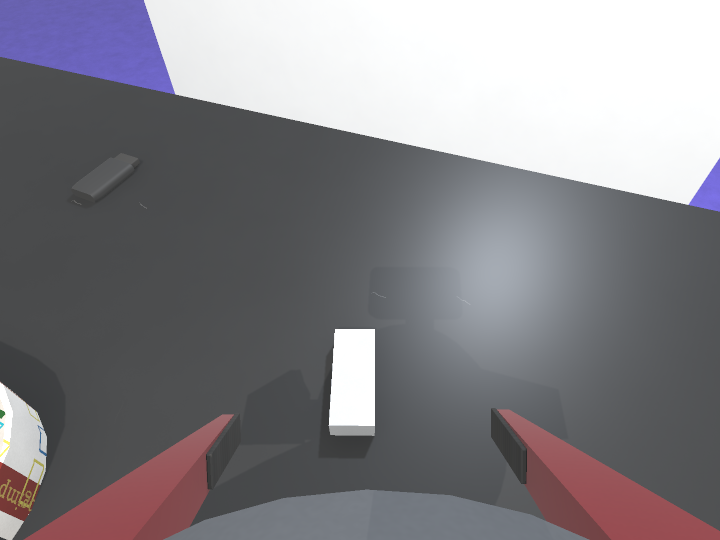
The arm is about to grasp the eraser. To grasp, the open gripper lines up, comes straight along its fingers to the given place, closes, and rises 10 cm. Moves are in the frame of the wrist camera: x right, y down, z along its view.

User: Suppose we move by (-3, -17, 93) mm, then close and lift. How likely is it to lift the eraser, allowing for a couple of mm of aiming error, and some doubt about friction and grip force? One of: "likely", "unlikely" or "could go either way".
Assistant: could go either way
